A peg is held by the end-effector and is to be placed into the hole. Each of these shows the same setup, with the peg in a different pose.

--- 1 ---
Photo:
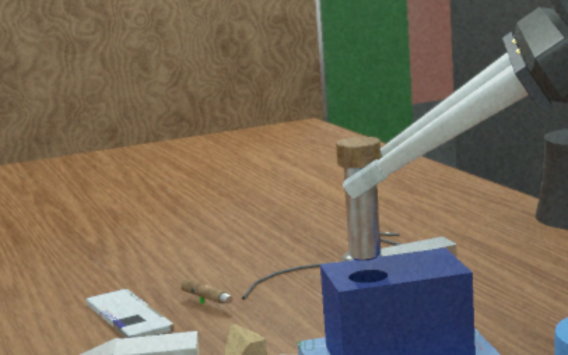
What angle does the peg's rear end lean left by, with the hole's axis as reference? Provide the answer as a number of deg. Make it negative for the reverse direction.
0
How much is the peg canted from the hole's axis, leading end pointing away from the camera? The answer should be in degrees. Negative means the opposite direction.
0
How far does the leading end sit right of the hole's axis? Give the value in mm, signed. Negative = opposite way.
-0.9
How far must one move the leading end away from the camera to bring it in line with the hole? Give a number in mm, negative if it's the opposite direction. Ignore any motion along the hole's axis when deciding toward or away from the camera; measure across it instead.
-7.8
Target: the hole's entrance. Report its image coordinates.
[368, 276]
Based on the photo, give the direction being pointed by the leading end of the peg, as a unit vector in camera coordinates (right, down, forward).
[0.05, 0.97, 0.24]

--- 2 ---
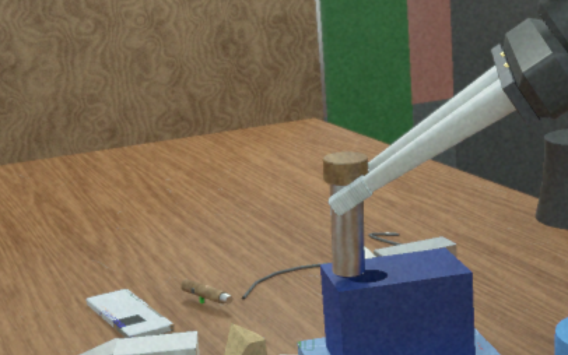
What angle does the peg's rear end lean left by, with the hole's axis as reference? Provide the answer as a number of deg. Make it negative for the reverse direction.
-2
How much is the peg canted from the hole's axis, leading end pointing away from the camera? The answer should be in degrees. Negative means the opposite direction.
2
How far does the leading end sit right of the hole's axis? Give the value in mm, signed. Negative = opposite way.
-9.3
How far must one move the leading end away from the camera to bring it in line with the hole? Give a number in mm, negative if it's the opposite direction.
2.7
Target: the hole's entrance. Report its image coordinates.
[368, 276]
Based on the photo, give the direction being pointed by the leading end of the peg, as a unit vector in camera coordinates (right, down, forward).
[0.02, 0.96, 0.27]

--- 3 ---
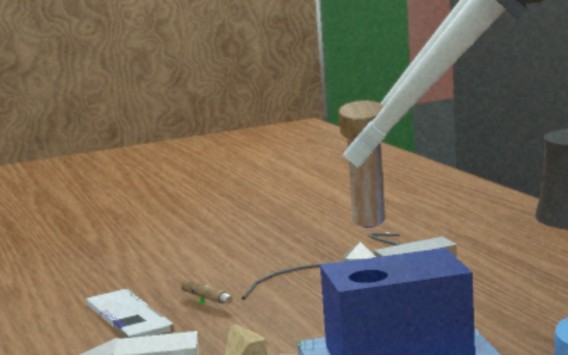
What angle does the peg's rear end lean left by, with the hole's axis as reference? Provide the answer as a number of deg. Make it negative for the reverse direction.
0
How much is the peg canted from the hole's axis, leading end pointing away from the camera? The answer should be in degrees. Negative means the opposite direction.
12
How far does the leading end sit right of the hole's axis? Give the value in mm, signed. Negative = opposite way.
2.1
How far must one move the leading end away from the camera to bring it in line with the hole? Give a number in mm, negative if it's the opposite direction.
1.5
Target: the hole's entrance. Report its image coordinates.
[368, 276]
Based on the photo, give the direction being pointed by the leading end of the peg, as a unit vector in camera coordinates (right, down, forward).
[0.05, 0.90, 0.44]

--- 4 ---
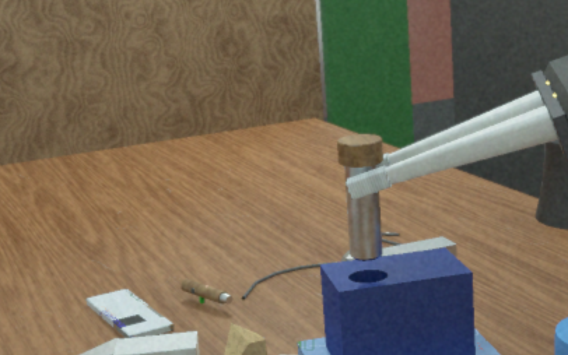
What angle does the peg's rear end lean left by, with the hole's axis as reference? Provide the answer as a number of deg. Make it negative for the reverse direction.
0
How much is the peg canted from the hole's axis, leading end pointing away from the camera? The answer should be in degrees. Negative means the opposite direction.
1
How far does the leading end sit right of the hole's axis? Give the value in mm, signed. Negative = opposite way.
-0.2
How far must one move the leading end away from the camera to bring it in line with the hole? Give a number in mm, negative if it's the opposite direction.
1.9
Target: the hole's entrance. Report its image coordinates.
[368, 276]
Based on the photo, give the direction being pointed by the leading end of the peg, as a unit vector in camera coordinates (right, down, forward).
[0.05, 0.96, 0.26]

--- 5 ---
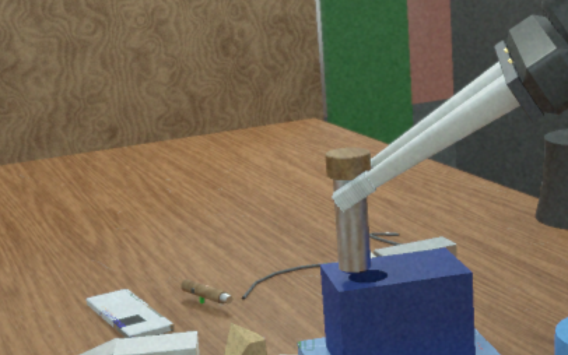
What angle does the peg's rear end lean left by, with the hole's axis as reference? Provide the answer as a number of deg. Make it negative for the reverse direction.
0
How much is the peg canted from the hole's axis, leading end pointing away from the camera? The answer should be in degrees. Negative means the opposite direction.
0
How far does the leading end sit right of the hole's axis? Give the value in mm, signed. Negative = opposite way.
-6.2
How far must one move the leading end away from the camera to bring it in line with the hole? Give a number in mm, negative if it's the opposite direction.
2.6
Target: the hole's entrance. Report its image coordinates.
[368, 276]
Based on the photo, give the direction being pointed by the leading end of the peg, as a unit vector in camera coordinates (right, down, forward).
[0.05, 0.97, 0.24]

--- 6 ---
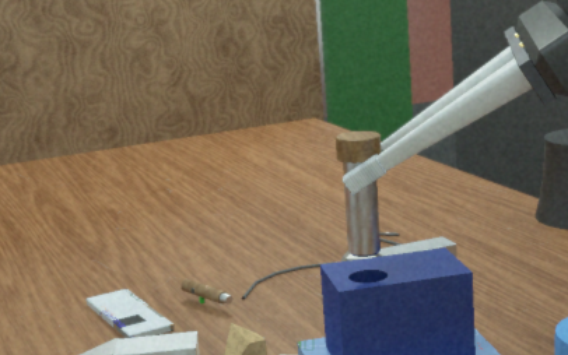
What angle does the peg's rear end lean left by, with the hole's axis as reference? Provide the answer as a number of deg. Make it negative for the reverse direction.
0
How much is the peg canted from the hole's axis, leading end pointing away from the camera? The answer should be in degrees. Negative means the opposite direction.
0
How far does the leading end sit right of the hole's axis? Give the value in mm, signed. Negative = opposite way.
-1.1
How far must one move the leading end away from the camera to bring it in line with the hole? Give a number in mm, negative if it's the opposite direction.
-0.5
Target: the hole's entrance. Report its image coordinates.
[368, 276]
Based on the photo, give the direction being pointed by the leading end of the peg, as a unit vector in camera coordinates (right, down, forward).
[0.05, 0.97, 0.24]

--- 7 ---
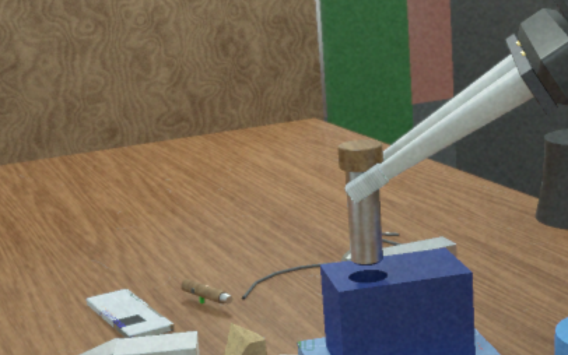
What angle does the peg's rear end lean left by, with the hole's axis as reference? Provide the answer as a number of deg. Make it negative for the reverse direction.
0
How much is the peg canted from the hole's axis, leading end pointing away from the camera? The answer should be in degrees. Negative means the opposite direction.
0
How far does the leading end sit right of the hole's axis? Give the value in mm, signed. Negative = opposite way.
0.0
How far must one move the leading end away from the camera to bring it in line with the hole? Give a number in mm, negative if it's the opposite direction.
0.0
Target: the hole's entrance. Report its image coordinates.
[368, 276]
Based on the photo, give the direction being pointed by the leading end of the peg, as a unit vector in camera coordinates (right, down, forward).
[0.05, 0.97, 0.24]

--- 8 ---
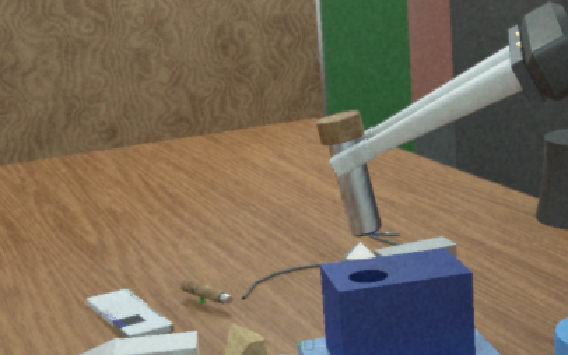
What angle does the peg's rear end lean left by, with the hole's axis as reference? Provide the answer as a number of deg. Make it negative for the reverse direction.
11
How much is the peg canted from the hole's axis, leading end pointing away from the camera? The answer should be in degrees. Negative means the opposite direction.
-2
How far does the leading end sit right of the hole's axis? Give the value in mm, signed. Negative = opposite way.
0.7
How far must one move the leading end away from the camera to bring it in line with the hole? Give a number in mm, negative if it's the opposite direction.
-3.6
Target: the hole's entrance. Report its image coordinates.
[368, 276]
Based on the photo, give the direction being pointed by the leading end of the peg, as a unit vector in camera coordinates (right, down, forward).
[0.24, 0.95, 0.20]
